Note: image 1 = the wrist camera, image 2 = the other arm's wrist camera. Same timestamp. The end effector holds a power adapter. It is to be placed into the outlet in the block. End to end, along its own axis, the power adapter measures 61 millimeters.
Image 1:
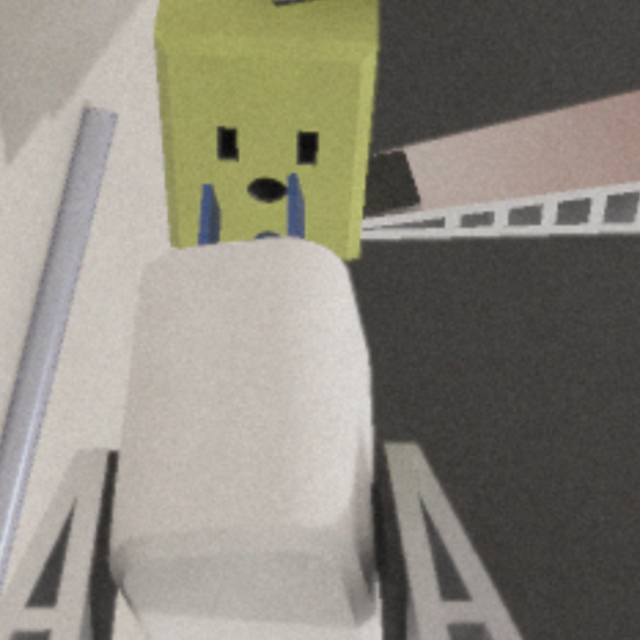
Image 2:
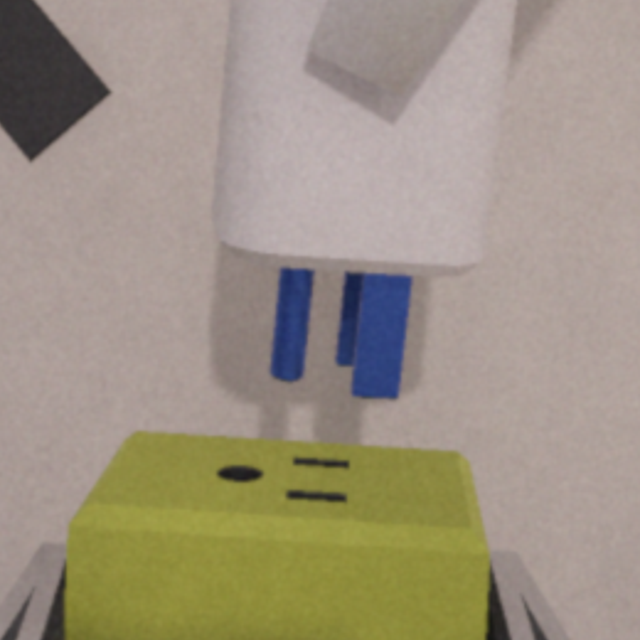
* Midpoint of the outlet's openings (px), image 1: (267,167)
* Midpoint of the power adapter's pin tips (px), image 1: (260,214)
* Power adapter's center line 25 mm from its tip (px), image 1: (256,354)
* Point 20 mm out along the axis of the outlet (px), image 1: (258,269)
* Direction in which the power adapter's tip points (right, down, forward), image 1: [0.03, -0.65, 0.76]
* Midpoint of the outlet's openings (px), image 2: (282,476)
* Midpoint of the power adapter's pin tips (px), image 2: (328,379)
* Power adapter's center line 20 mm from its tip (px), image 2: (343,237)
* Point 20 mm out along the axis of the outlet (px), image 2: (288,334)
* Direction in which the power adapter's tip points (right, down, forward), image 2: [-0.10, 0.99, 0.14]
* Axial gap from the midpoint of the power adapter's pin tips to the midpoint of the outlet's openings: 14.1 mm
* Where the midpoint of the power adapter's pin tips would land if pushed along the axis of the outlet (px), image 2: (324,478)
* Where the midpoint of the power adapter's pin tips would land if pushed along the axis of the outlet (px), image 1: (266,143)
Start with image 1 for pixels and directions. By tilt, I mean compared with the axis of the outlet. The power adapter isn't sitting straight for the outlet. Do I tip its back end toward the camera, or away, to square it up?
Away
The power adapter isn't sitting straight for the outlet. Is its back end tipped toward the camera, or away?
Toward
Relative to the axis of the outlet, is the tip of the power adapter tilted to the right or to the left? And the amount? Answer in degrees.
2.5° left
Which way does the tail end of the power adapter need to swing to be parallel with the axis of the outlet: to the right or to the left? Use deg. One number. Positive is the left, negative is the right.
2.5
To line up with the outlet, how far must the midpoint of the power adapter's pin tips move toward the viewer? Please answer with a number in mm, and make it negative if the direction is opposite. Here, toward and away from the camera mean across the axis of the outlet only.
-5.8
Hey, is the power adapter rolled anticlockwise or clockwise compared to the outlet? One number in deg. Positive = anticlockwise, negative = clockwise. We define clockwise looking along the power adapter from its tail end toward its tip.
11.7
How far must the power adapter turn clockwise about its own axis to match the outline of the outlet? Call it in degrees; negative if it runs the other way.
11.7
